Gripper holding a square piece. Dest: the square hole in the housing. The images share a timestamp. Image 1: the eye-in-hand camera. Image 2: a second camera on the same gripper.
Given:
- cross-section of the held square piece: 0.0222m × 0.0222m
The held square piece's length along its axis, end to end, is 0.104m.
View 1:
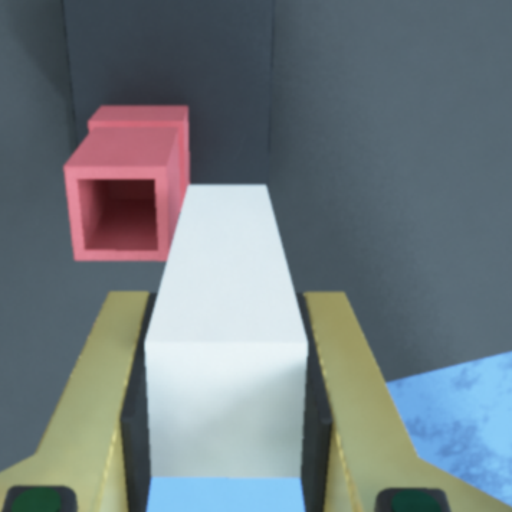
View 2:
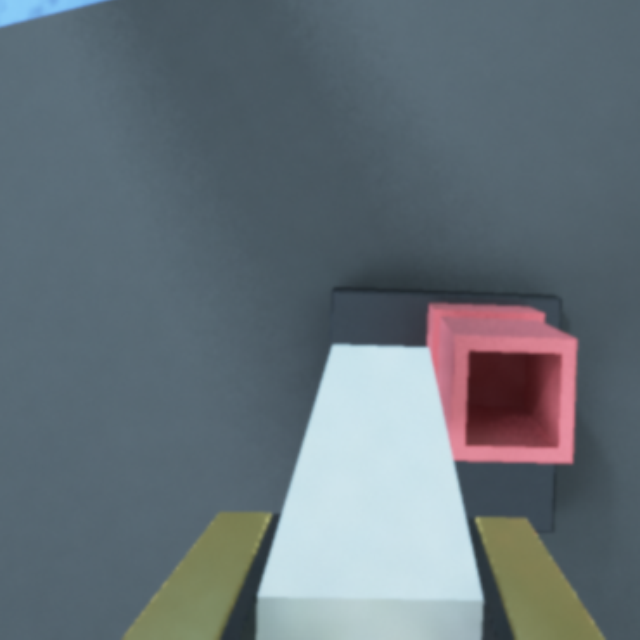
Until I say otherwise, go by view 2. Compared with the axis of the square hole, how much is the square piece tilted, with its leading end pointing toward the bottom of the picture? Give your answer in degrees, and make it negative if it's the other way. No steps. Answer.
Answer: -6
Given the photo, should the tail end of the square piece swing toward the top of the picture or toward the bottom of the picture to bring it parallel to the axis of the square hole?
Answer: Up
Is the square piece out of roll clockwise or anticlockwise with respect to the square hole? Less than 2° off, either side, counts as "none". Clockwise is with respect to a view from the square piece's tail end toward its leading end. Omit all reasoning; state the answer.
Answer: none
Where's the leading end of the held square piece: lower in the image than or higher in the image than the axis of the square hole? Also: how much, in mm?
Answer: Higher, 2 mm
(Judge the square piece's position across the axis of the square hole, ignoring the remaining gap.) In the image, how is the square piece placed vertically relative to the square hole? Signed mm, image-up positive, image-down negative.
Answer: +2 mm
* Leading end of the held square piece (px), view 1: [226, 223]
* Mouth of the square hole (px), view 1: [118, 215]
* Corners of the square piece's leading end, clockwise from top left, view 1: [188, 185], [265, 185], [263, 259], [189, 259]
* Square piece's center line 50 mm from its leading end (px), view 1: [226, 282]
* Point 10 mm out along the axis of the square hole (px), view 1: [113, 228]
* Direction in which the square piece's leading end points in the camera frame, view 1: [0.01, -0.36, 0.93]
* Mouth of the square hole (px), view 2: [513, 399]
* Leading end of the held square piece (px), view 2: [379, 393]
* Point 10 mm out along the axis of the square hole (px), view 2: [521, 408]
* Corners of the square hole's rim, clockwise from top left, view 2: [468, 350], [562, 353], [558, 448], [464, 445]
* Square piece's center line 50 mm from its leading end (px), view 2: [375, 481]
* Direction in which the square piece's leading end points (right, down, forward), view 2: [-0.05, -0.08, 1.00]
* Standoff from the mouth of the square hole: 3 mm
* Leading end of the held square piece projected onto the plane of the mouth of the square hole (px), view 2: [379, 390]
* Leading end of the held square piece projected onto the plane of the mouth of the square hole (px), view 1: [226, 219]
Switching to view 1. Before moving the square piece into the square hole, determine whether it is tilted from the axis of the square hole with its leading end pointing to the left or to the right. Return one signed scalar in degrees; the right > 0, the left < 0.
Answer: 1
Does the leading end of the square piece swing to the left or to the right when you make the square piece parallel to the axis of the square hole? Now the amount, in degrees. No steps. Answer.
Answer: Left, 1°
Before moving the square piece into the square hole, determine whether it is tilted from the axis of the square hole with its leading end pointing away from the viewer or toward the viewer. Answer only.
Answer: Away
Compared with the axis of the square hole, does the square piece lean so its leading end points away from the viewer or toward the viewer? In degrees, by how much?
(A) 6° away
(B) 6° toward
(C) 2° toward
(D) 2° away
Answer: A
